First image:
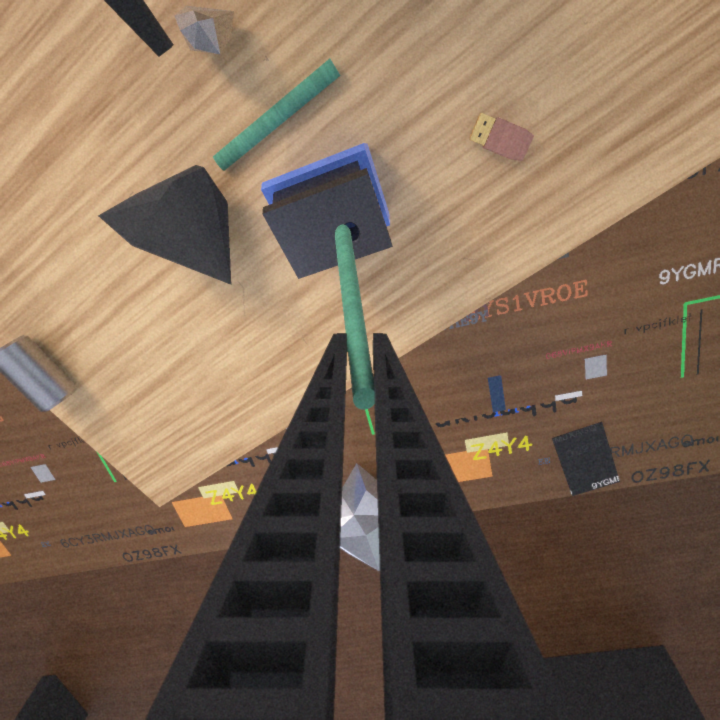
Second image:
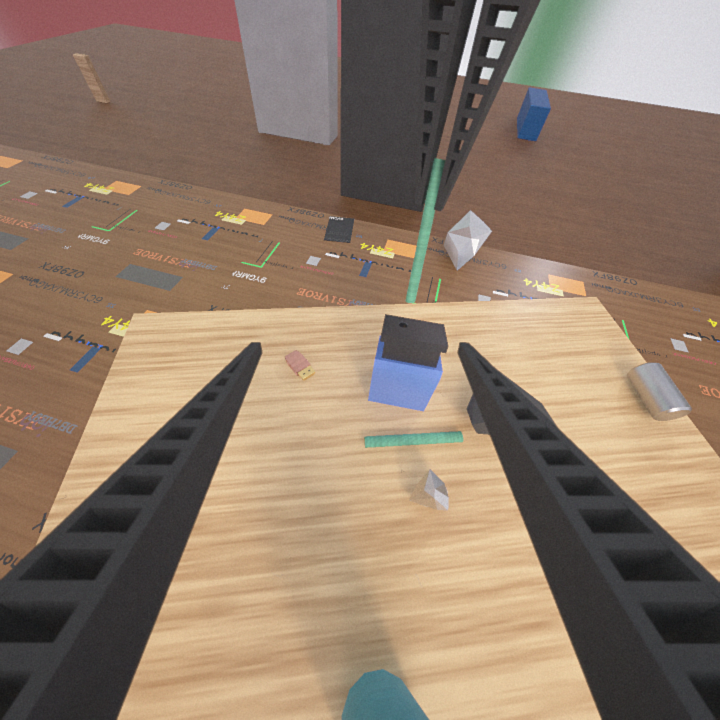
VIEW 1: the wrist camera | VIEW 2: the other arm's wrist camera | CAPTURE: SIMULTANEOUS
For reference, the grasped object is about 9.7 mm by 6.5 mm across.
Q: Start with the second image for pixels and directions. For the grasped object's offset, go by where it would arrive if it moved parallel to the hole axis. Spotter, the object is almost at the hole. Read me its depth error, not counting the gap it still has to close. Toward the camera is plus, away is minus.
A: +15.4 mm
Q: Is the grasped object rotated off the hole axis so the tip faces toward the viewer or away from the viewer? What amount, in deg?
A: 0°
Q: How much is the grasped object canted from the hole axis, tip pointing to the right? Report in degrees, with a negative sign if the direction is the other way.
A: +1
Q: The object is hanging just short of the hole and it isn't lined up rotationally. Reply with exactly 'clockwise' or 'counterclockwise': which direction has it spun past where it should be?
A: clockwise
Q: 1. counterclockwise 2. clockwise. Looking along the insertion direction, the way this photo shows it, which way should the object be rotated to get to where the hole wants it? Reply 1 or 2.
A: 1
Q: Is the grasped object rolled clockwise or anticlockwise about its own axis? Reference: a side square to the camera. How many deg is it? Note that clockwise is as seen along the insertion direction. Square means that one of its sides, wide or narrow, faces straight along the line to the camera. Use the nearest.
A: Hard to tell from this view: probably between 39° clockwise and 5° clockwise. I'd look again from closer, or from another side.
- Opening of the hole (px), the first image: (351, 232)
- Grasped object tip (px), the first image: (342, 235)
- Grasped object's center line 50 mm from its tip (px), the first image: (353, 317)
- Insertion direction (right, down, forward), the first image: [-0.09, -0.73, 0.68]
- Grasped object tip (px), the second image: (410, 300)
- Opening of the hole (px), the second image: (403, 324)
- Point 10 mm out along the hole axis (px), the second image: (405, 313)
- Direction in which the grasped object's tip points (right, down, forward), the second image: [-0.11, 0.84, 0.53]
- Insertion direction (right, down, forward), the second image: [-0.12, 0.84, 0.53]
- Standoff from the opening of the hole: 25.9 mm
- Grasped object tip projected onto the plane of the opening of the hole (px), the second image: (403, 333)
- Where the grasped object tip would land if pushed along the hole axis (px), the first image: (339, 203)
